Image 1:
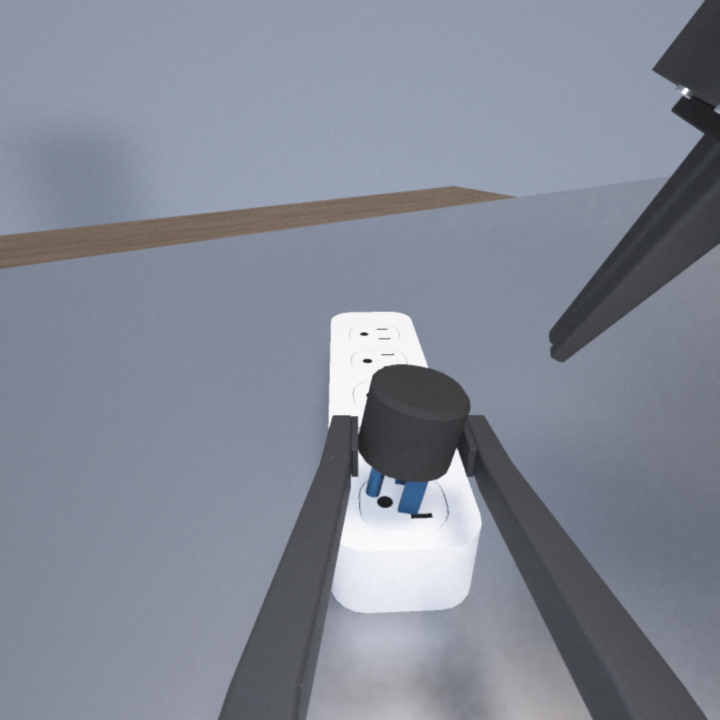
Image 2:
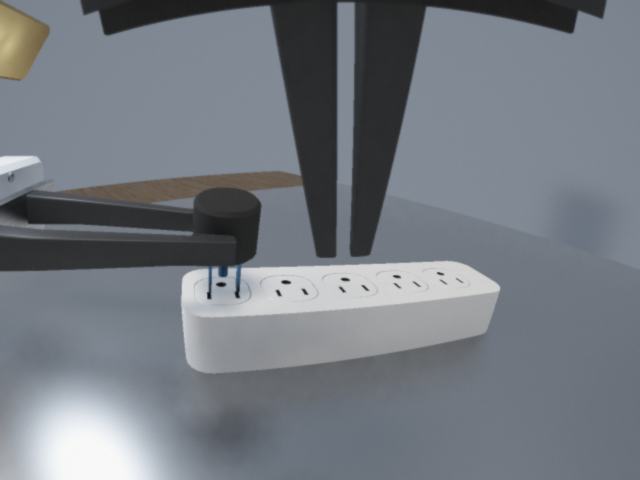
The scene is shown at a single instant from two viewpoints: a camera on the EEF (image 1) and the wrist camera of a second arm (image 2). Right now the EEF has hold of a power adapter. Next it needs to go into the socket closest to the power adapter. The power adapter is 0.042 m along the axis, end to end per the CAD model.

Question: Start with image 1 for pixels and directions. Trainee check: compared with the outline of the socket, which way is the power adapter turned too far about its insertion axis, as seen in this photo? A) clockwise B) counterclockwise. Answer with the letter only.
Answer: A
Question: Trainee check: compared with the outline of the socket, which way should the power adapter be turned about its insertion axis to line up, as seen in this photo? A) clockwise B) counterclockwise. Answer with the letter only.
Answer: B
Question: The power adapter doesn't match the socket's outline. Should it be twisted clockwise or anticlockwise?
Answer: anticlockwise
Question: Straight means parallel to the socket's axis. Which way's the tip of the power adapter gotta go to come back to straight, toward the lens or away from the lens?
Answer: Away
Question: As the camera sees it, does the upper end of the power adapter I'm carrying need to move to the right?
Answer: No
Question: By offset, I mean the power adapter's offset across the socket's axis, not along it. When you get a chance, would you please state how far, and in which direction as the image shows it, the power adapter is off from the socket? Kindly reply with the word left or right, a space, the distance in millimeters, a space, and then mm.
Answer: left 4.3 mm
